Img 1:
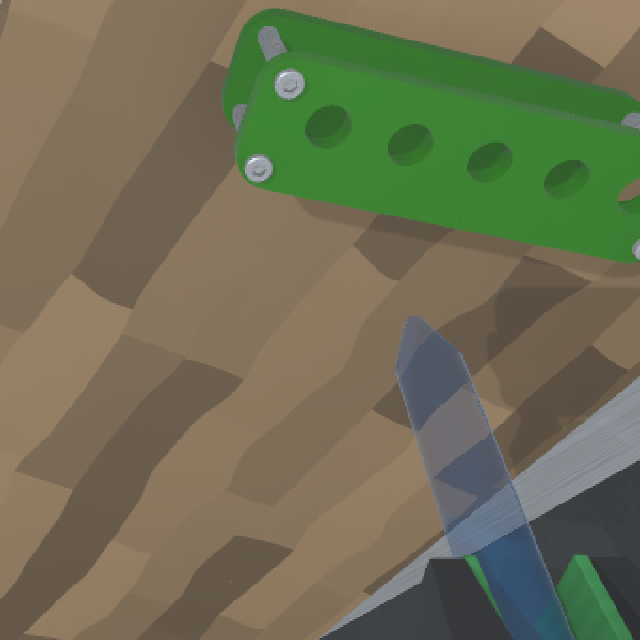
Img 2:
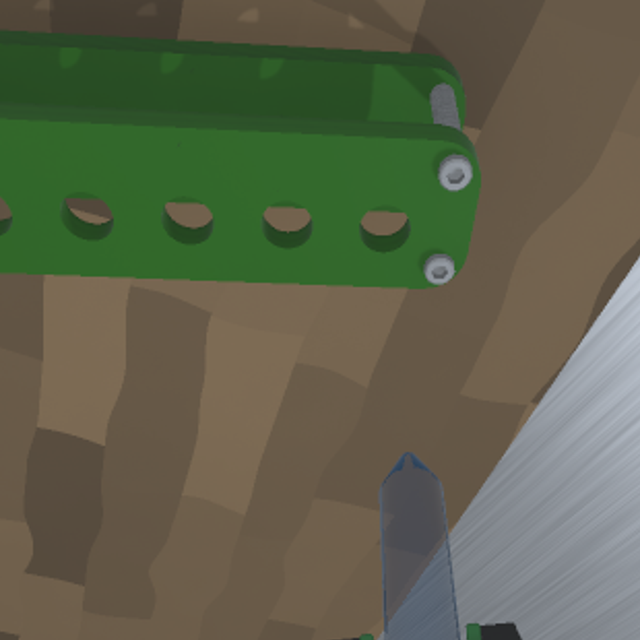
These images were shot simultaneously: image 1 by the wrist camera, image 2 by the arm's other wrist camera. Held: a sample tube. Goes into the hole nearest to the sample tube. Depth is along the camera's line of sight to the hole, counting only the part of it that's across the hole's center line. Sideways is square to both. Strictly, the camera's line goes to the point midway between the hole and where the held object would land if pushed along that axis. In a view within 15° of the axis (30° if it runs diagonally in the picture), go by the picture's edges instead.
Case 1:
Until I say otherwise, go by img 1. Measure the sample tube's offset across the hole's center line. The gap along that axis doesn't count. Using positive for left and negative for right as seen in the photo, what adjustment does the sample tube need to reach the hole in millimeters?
-1.5 mm
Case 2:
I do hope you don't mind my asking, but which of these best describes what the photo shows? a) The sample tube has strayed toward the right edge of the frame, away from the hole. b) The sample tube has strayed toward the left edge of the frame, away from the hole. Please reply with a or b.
b
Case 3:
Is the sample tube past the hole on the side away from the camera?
Yes
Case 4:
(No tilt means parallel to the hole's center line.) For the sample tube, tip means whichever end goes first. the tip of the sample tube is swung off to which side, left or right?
right
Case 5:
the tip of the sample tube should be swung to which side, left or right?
left
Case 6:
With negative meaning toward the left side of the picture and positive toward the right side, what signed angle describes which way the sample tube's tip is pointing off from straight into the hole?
+5°
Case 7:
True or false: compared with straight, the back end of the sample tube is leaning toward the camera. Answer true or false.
false
